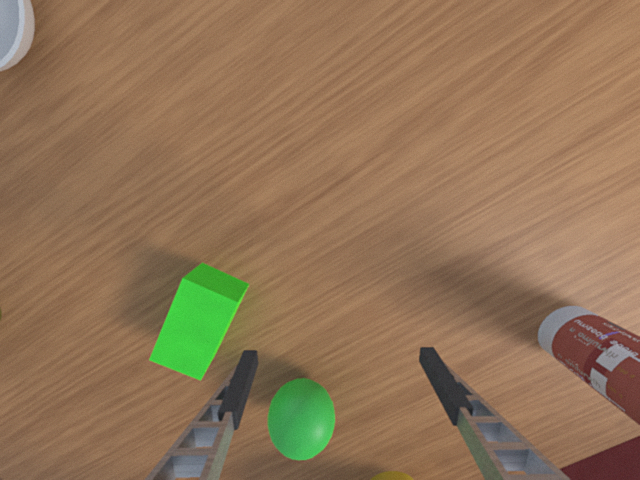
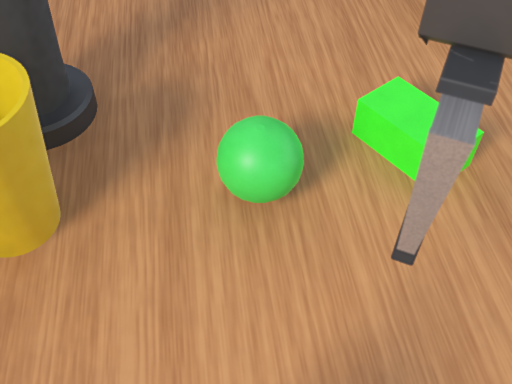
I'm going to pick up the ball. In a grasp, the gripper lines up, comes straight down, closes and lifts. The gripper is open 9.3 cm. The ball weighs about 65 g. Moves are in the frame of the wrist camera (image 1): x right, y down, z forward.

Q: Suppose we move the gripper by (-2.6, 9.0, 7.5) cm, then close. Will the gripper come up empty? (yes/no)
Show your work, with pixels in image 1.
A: Open fingertips: (248, 422) and (355, 420)
Their height above the table: 3.5 cm
Way in: clear.
The fingers overlap it by 2.4 cm from their tips.
Width at the pads: 5.7 cm
Once gripped, the pads press on it about 10° from head-on.
Weight: about 65 g
Center of mass: (301, 416), 0.2 cm horizontally from the middle of where it's gripped
The pads can hold that.
Answer: no
